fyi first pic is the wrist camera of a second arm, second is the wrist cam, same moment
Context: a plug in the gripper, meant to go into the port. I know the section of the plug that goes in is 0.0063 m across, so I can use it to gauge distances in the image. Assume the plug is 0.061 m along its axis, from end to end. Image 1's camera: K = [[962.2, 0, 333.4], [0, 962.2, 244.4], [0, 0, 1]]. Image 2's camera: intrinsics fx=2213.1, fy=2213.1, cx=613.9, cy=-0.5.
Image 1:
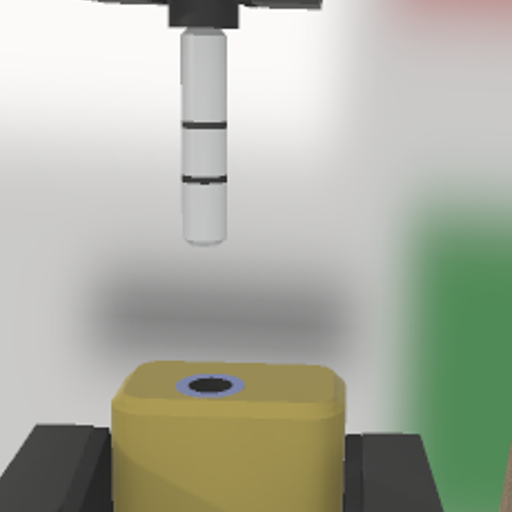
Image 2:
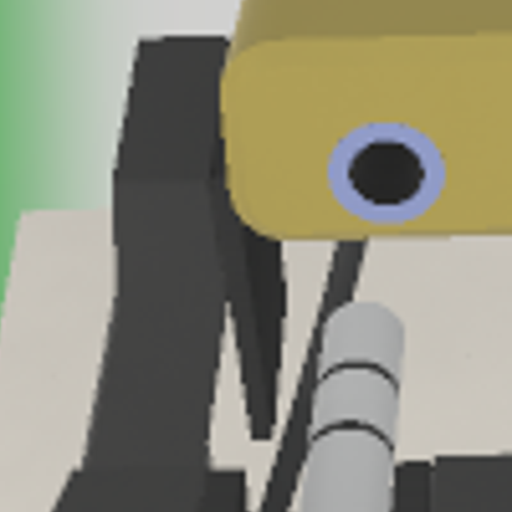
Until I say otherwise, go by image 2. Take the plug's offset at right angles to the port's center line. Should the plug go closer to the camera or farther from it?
Closer
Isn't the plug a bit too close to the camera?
No
